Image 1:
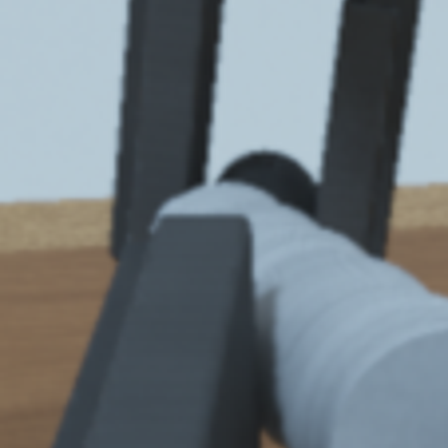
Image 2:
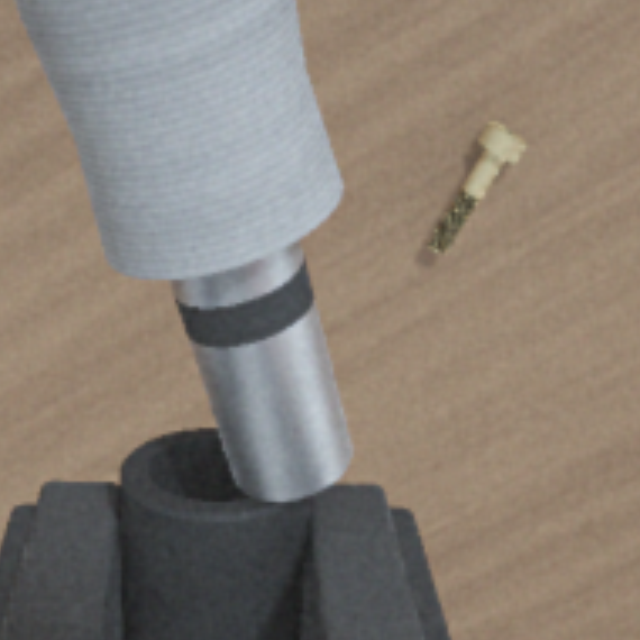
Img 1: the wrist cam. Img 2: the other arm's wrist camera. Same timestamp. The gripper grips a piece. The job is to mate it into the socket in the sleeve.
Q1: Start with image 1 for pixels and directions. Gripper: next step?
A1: Tilt the piece's tail end 18° to the left and 3° toward the bottom of the picture, pivoting on its tip. Move the piece 5.4 mm to the right and 2.9 mm toward the bottom of the picture. Then slide it straight in.
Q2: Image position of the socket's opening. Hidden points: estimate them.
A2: [241, 256]
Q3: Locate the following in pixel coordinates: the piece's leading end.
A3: [191, 233]
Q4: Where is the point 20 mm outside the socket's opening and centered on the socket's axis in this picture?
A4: [221, 300]
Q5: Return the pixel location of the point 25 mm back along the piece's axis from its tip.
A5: [236, 271]
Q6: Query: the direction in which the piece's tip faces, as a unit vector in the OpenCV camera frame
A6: [-0.29, -0.23, 0.93]
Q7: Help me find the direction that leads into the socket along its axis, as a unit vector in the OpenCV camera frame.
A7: [0.02, -0.29, 0.96]
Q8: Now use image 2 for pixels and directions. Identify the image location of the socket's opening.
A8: [215, 468]
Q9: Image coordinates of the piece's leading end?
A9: [294, 466]
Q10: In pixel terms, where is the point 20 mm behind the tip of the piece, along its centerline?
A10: [220, 211]
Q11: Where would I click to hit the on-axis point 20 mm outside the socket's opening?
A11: [222, 199]
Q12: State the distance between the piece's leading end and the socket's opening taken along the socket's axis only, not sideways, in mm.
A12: 1.4
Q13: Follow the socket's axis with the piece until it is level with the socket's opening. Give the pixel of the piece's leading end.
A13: [293, 484]
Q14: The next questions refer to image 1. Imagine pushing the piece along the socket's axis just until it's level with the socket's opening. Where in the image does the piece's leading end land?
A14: [193, 230]
